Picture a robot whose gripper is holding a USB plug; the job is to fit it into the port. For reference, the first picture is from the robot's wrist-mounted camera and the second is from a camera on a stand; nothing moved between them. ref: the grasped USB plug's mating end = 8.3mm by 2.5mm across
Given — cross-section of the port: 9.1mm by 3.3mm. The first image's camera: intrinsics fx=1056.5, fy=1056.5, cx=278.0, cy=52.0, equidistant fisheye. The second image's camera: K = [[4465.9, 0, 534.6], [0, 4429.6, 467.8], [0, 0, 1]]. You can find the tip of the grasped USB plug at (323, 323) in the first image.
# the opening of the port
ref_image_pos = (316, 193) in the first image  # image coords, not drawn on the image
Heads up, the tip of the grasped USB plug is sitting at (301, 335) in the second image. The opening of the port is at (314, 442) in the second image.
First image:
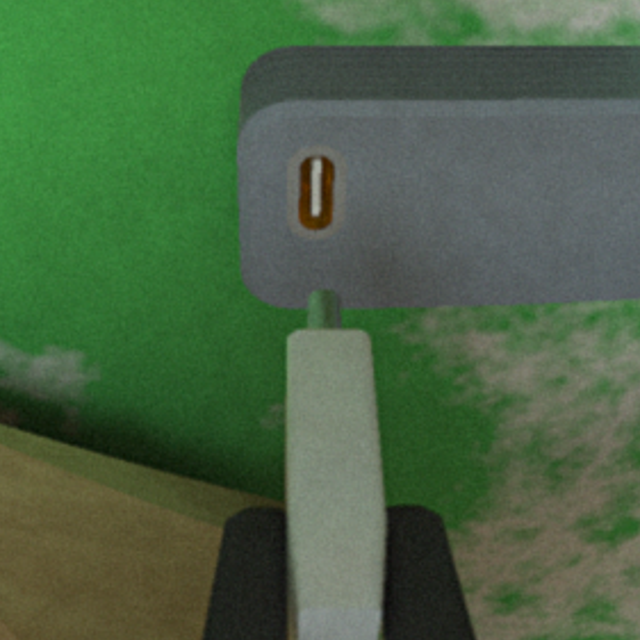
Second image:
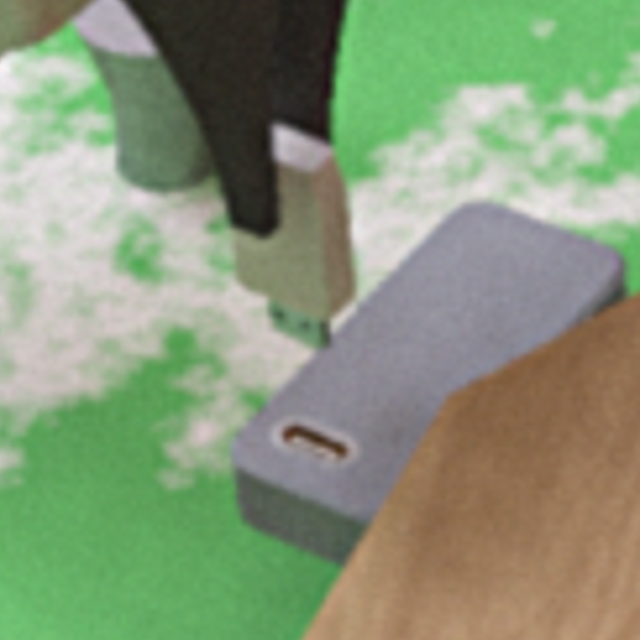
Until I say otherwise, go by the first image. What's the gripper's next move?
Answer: It's lined up and straight, so push it straight in.
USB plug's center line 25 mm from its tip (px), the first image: (334, 592)
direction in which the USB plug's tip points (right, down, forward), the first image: [0.00, -0.51, 0.86]
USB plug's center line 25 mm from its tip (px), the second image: (284, 173)
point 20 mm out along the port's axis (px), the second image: (301, 320)
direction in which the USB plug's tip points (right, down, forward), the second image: [0.04, 0.71, 0.70]
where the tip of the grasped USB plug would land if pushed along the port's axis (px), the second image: (312, 441)
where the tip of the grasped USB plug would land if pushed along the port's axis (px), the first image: (316, 190)
